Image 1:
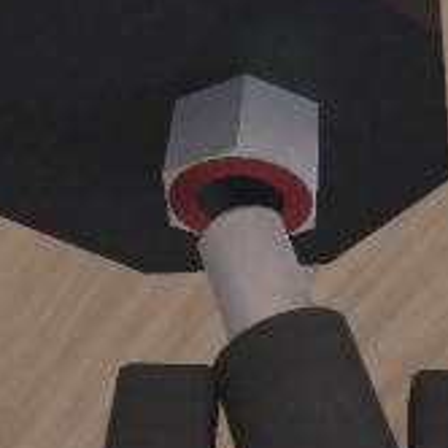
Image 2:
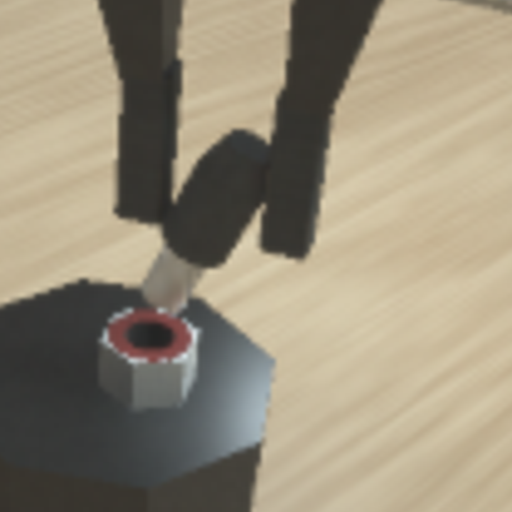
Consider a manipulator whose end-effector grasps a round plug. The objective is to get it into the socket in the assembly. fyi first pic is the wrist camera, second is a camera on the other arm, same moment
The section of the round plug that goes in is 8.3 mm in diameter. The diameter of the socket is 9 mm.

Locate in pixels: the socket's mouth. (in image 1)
(240, 201)

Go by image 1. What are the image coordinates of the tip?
(236, 224)

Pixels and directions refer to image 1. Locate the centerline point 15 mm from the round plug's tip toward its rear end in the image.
(284, 359)

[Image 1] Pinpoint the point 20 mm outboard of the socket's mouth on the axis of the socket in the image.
(220, 385)

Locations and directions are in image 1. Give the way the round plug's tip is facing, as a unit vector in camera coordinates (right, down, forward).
[-0.38, -0.66, 0.65]

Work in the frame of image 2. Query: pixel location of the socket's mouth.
(150, 335)

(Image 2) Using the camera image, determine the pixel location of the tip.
(159, 299)

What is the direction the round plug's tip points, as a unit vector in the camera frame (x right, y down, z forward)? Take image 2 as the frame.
[-0.38, 0.60, 0.70]

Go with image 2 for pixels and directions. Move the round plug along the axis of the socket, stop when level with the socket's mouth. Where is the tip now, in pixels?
(157, 324)

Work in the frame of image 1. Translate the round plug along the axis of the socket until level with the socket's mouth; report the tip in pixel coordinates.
(241, 180)

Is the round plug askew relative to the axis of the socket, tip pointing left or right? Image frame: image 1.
left

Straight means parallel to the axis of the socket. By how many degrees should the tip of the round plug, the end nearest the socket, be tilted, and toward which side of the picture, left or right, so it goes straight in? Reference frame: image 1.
21° to the right

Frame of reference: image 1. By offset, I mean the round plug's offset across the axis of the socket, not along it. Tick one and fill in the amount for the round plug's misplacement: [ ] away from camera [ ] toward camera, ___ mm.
Toward camera, 3.6 mm

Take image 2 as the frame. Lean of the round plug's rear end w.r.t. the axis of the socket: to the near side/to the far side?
near side

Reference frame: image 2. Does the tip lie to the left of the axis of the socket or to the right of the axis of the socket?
right

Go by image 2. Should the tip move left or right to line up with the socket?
left
